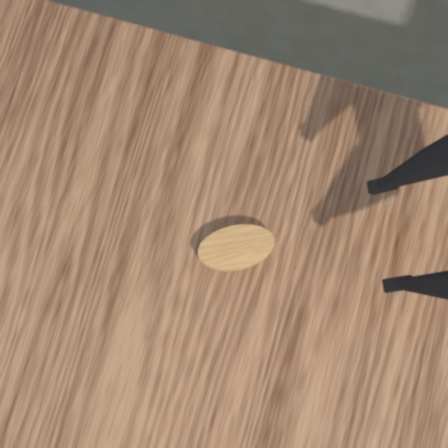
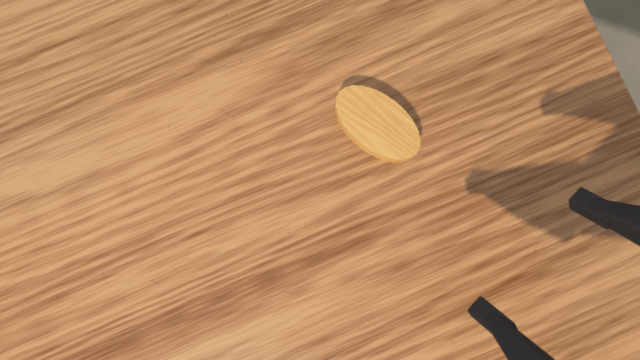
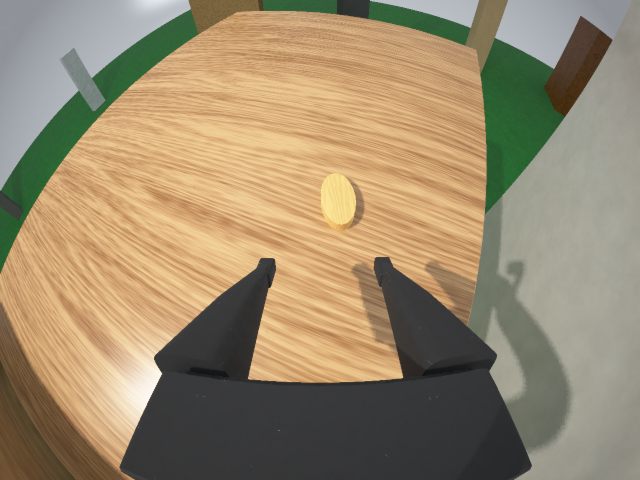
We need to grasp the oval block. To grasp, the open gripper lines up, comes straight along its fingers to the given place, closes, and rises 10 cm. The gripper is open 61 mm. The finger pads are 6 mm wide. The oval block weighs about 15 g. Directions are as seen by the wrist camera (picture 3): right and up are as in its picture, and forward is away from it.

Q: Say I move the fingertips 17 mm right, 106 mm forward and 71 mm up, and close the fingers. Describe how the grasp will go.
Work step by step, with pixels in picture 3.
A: Open fingertips: (309, 186) and (368, 186)
Their height above the table: 20 mm
Way in: clear.
Between the pads: nothing. They close 4 mm to the side of it.
Answer: The fingers miss it, and close on air.
